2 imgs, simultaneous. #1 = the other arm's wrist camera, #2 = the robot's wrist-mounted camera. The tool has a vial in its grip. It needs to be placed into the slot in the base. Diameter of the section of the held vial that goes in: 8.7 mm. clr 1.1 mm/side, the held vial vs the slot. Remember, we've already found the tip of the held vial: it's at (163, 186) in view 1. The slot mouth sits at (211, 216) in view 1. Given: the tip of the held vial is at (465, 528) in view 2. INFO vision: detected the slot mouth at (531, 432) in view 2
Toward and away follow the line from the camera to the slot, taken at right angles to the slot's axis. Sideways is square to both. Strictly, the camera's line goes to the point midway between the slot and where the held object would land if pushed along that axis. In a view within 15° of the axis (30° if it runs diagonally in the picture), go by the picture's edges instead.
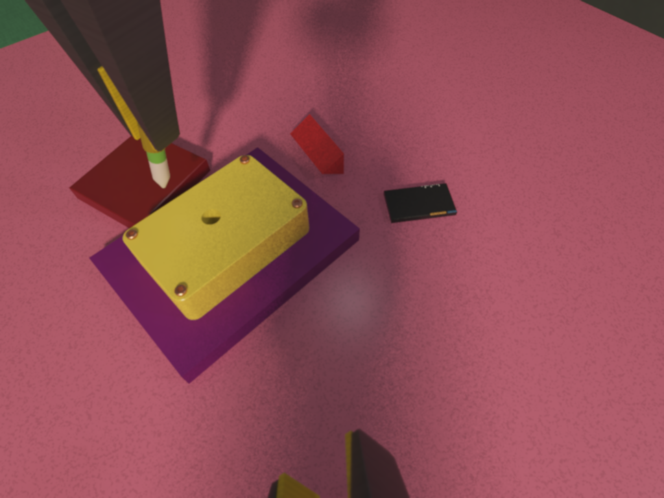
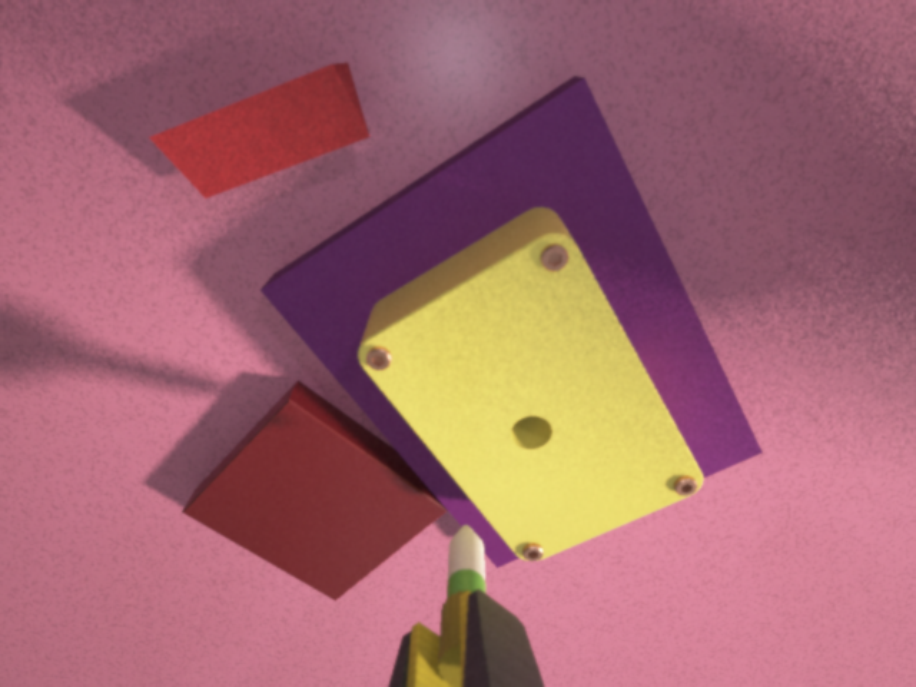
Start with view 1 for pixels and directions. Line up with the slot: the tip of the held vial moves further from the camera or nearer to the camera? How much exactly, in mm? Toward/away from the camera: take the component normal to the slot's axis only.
Nearer, 23.1 mm

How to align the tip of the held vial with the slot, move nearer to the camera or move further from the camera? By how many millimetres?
Nearer, 23.1 mm

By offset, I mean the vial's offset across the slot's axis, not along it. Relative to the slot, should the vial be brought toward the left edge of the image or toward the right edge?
It should be brought toward the right edge.

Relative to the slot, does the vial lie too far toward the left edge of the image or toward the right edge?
It lies too far toward the left edge.

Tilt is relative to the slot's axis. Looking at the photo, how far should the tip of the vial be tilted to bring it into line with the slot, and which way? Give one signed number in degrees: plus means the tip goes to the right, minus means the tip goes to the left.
10°

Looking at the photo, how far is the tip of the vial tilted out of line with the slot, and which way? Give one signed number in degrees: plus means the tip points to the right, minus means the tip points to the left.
-10°

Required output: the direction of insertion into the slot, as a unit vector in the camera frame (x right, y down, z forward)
[0.03, 0.54, 0.84]

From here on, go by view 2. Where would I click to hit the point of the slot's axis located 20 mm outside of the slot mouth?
(541, 484)

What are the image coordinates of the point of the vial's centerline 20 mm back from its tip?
(466, 581)

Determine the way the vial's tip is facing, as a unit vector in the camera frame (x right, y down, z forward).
[0.01, -0.29, 0.96]

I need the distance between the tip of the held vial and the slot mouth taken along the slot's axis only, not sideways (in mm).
11.9 mm

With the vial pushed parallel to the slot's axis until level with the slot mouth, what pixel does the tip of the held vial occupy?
(465, 496)

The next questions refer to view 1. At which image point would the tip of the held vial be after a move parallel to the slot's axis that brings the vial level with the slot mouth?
(170, 200)

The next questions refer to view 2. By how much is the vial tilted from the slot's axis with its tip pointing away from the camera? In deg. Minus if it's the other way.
11

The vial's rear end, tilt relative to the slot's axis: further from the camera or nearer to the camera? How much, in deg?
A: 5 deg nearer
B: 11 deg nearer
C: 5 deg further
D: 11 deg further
B
